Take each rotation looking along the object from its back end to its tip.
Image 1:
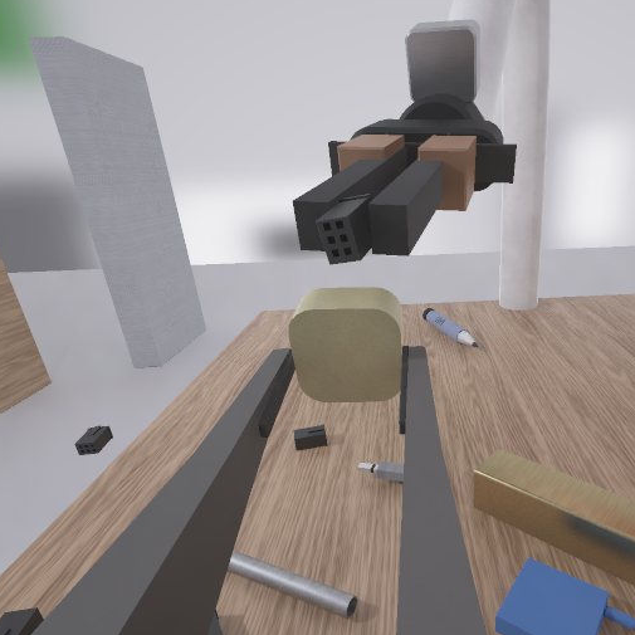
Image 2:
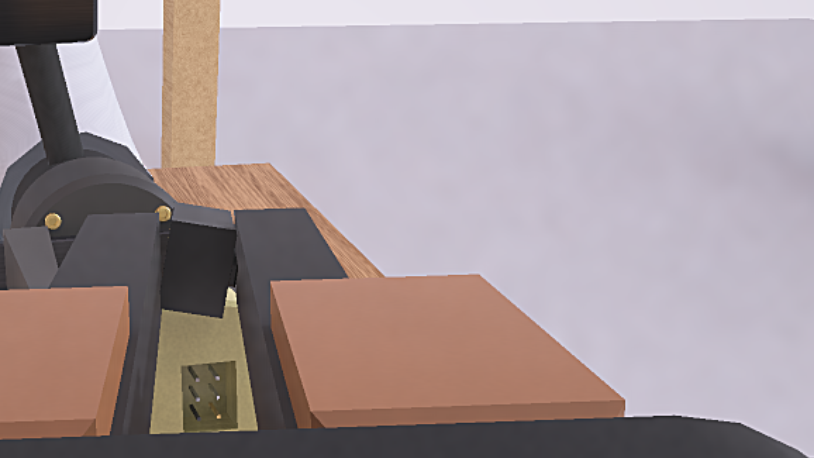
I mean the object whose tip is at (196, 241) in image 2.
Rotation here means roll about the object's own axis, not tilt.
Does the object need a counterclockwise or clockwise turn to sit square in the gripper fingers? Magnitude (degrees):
counterclockwise, 11 degrees
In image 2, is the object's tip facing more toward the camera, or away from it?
away
